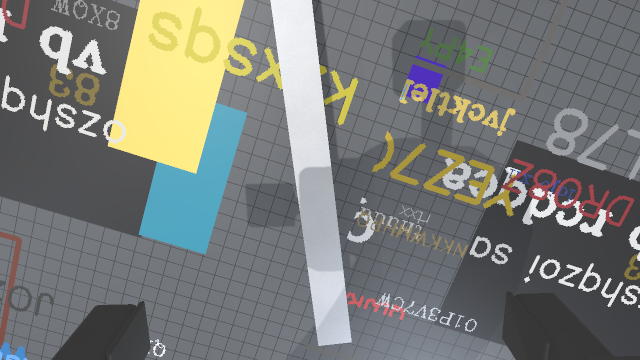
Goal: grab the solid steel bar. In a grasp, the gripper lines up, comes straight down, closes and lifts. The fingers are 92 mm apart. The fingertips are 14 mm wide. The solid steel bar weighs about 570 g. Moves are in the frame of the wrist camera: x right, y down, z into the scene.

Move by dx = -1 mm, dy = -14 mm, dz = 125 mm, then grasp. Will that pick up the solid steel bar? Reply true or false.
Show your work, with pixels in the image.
Open fingertips: [232, 224] and [410, 219]
Their height above the table: 12 mm
Way in: clear.
The fingers overlap it by 12 mm from their tips.
Width at the pads: 18 mm
Once gripped, the pads press on it about 5° from head-on.
Weight: about 570 g
Center of mass: [314, 180], 23 mm horizontally from the middle of where it's gripped
The pads can hold that.
Answer: true

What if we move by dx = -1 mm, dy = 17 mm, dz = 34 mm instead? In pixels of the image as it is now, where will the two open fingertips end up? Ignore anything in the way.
[181, 344] and [461, 336]

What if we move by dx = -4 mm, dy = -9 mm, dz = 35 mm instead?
[172, 266] and [451, 258]
